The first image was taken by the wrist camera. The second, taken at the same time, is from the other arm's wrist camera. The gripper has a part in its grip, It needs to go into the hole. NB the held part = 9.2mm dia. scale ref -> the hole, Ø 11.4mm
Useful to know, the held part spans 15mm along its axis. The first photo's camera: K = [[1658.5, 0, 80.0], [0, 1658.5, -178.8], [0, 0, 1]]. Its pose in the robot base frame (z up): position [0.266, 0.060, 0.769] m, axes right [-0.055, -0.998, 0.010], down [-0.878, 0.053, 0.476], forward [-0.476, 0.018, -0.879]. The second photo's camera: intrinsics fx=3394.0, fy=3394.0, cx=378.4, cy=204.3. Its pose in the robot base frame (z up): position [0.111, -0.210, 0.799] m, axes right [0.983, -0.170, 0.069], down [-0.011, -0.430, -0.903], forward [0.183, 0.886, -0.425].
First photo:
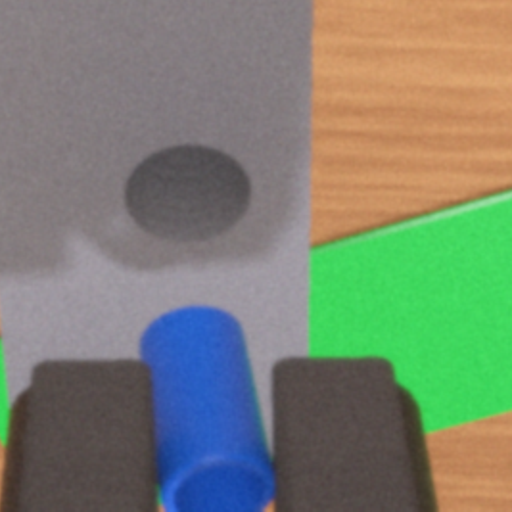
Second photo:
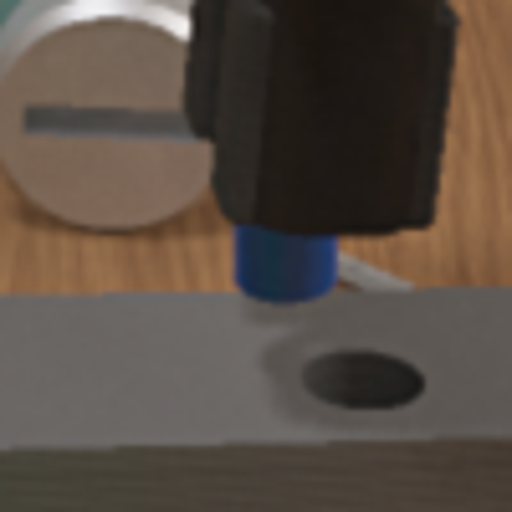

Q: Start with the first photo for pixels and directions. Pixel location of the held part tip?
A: [191, 342]
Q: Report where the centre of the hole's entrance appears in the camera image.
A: [187, 194]
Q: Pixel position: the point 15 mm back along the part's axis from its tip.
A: [219, 494]
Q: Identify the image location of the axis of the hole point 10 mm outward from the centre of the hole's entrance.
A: [195, 274]
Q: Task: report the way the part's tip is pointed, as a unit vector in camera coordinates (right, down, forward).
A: [-0.09, -0.53, 0.84]
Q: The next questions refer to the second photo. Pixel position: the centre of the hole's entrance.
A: [362, 380]
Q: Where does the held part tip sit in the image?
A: [284, 276]
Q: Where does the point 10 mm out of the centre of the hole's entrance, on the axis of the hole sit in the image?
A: [370, 280]
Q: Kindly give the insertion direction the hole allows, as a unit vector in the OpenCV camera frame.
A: [-0.07, 0.90, 0.42]
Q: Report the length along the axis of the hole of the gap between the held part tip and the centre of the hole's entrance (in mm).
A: 10.3 mm
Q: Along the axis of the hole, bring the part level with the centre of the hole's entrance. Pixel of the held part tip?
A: [278, 379]
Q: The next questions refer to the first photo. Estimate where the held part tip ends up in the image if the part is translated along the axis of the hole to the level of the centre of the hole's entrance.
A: [184, 258]
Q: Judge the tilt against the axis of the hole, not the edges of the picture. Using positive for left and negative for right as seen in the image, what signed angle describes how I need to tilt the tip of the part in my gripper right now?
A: -4°
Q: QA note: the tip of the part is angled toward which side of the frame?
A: Left
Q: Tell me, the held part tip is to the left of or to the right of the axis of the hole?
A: Left
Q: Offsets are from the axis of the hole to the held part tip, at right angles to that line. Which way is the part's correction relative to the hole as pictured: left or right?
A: Right
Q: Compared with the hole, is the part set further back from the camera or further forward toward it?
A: Further back
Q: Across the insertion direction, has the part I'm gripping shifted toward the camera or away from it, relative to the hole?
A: It has shifted away from the camera.
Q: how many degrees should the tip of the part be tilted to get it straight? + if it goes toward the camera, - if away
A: -4°
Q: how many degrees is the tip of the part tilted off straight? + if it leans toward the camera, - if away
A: +4°
